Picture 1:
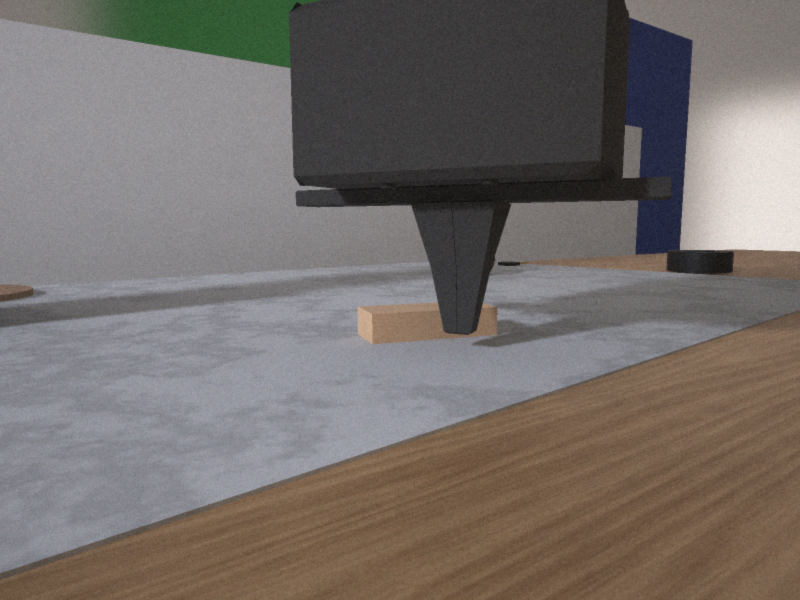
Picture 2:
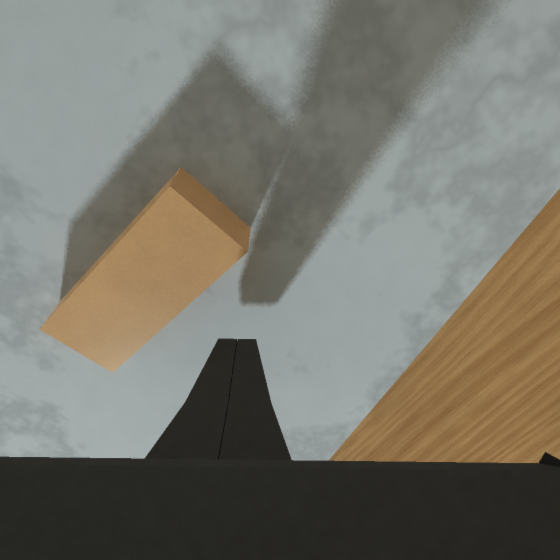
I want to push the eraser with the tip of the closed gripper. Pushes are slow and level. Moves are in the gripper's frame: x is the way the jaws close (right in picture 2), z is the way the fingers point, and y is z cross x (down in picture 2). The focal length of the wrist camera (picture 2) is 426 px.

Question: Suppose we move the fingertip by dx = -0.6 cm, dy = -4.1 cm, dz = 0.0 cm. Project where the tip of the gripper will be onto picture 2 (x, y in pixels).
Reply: (204, 205)

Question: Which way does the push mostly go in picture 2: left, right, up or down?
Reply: up

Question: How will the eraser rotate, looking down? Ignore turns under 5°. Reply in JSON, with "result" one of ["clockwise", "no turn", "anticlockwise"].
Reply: {"result": "anticlockwise"}
